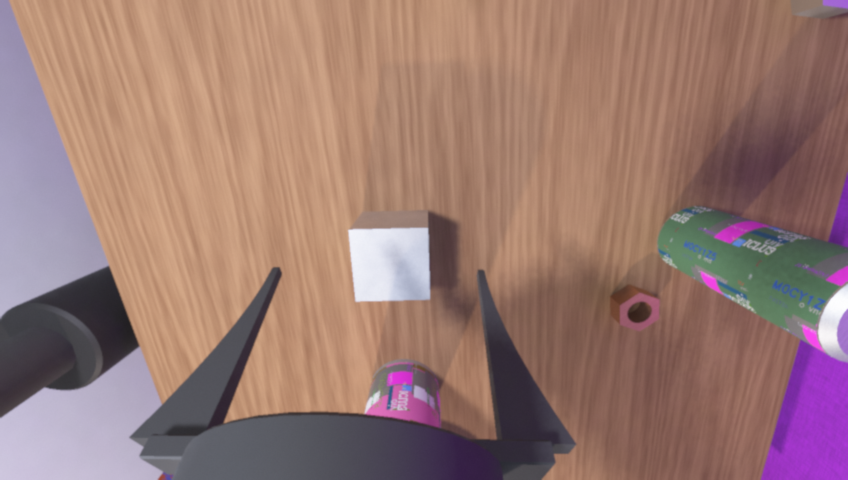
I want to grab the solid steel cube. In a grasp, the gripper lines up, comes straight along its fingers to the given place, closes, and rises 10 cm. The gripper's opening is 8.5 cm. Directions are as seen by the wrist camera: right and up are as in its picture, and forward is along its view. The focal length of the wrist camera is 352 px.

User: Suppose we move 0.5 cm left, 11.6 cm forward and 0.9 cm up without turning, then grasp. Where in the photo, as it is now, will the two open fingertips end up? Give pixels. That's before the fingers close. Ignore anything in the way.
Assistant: (336, 245) and (448, 247)

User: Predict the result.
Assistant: It's held firmly, and lifts cleanly.

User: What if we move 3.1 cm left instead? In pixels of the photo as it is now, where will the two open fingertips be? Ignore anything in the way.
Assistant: (209, 270) and (405, 272)

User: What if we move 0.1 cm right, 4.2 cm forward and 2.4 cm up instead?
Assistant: (313, 220) and (467, 221)
